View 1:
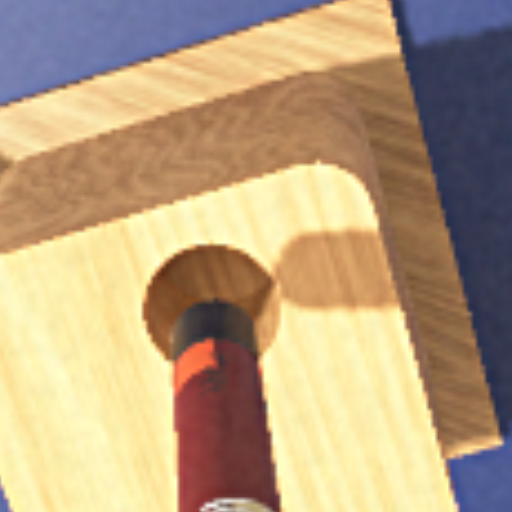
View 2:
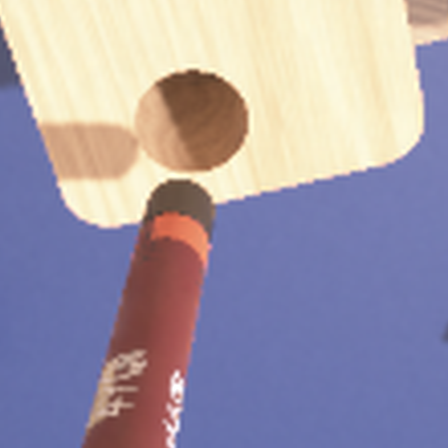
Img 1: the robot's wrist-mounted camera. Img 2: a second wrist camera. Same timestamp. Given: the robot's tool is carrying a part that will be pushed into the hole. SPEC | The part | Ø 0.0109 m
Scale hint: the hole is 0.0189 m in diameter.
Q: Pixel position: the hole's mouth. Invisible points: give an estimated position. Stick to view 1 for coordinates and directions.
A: (212, 311)
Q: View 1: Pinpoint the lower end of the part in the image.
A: (213, 336)
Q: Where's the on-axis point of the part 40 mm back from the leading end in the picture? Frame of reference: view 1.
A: (227, 488)
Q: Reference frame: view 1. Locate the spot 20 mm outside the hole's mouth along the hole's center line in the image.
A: (206, 362)
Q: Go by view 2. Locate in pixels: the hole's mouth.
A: (191, 123)
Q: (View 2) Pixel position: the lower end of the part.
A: (181, 207)
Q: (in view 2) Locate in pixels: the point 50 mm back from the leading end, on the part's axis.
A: (142, 379)
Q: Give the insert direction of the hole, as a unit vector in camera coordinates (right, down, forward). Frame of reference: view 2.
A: [0.10, -0.66, 0.74]
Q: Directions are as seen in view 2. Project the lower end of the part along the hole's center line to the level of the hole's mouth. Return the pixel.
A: (184, 142)
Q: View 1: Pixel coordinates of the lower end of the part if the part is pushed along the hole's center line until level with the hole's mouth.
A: (218, 285)
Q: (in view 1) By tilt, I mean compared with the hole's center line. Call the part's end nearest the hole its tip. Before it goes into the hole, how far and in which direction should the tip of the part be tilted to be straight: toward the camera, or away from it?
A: 4° away from the camera
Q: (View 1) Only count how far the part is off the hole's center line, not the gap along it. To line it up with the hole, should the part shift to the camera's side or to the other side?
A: the other side
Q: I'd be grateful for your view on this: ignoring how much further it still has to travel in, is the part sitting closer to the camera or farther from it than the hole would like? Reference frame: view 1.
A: closer
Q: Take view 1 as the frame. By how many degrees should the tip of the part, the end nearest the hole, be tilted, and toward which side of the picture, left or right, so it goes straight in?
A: 5° to the right
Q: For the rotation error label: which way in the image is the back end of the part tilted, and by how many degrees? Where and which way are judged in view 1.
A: Right, 5°
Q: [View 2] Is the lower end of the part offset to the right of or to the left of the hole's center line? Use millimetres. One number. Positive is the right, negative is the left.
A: -0.9
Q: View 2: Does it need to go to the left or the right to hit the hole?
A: right
